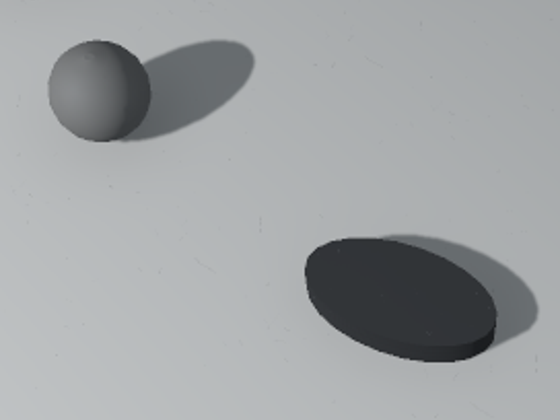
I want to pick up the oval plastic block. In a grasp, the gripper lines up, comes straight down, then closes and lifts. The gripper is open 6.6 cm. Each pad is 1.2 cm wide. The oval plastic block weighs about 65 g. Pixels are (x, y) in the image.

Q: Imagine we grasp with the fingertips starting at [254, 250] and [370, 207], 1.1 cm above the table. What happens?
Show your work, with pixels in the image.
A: Way in: clear.
Between the pads: nothing. They close 0.9 cm to the side of it.
Answer: The fingers miss it, and close on air.
